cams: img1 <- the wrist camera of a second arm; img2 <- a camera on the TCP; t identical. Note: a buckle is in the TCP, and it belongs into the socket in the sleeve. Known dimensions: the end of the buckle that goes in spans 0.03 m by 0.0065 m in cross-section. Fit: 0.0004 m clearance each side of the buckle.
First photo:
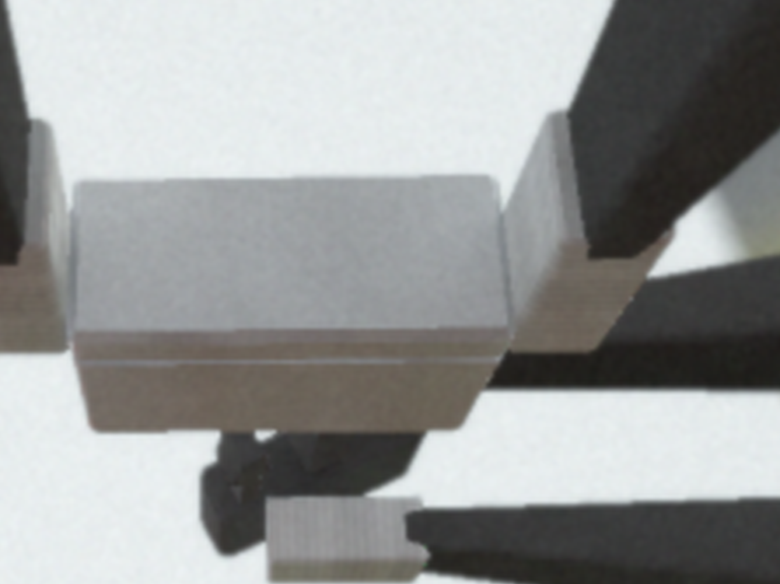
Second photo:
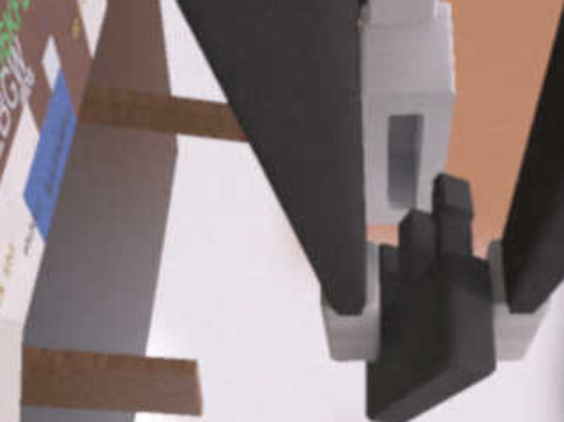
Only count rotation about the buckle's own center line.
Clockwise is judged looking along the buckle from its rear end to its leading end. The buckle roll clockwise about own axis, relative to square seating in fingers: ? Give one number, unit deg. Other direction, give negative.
25.5

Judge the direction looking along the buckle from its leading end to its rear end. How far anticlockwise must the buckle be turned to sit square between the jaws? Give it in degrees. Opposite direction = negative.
-25.5

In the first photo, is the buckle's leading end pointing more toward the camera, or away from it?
toward

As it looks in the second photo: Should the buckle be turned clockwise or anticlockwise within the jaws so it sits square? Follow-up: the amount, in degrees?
25.5° anticlockwise

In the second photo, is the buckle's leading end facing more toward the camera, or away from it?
away
